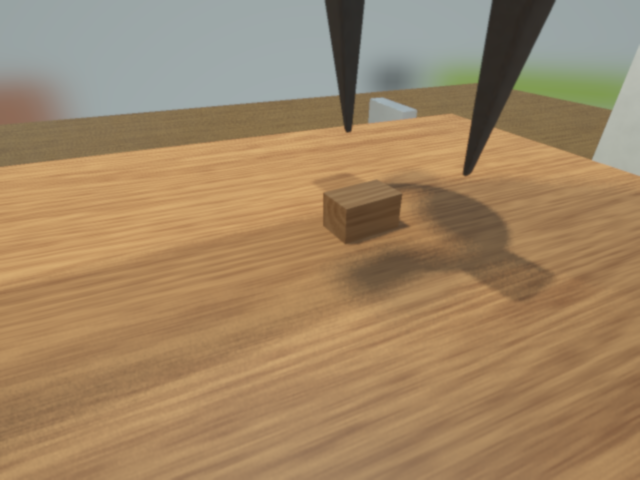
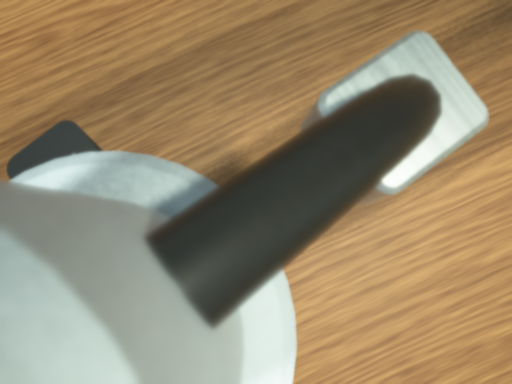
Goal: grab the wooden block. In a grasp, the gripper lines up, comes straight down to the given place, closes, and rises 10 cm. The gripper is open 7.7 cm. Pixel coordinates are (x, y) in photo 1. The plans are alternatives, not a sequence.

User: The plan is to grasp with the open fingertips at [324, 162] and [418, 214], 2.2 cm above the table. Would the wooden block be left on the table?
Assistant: Yes.

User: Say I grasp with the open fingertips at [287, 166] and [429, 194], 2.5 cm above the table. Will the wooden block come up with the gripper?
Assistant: No.

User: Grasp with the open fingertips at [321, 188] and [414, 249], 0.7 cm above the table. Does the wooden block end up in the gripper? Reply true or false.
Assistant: true

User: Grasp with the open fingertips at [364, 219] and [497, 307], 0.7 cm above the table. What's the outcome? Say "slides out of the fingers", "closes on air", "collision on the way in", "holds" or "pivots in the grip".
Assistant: collision on the way in

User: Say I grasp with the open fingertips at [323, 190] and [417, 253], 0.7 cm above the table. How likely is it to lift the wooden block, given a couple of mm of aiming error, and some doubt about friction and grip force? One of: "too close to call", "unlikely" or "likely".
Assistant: likely

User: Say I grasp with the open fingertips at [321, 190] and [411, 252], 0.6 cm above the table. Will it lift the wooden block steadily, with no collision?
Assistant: Yes

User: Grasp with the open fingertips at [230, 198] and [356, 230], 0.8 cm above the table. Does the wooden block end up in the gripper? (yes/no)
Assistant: no

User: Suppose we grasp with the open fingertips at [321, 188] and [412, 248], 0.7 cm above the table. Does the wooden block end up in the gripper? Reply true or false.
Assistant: true

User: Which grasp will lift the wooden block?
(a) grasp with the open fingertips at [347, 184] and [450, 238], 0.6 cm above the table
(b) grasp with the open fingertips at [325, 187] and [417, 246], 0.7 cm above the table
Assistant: (b)
